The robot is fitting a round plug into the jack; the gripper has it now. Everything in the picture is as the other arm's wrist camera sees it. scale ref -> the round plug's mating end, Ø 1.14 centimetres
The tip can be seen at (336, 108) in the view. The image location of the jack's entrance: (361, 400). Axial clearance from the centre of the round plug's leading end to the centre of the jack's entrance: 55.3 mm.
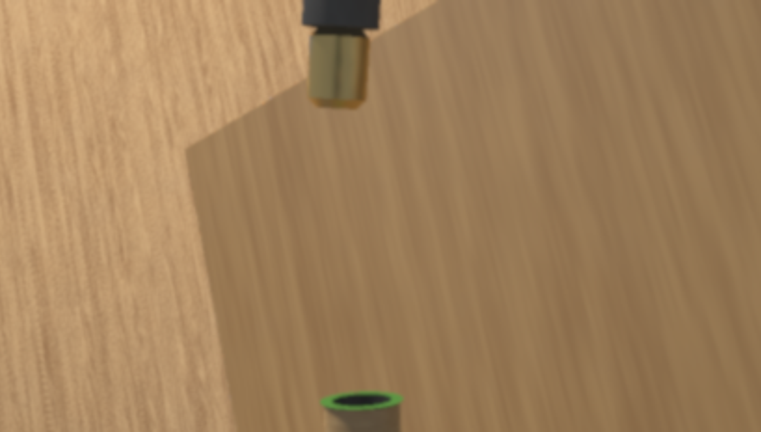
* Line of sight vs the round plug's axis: 89°

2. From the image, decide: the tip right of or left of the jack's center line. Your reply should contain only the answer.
Left

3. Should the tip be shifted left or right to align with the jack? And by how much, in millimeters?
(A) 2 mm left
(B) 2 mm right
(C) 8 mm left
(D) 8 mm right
B

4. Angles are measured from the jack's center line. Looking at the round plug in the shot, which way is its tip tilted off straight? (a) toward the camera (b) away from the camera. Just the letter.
b

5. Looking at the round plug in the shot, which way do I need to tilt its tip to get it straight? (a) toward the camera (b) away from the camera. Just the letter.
a
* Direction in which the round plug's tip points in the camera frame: [-0.05, 0.93, 0.36]

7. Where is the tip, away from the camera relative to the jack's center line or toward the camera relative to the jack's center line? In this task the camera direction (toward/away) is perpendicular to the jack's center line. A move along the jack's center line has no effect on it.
Away
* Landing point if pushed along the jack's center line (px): (349, 393)
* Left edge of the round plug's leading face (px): (315, 107)
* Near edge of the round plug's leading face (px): (335, 108)

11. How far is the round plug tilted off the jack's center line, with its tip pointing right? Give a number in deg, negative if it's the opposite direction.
-6

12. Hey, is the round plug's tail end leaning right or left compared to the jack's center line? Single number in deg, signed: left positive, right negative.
-6
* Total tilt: 9°
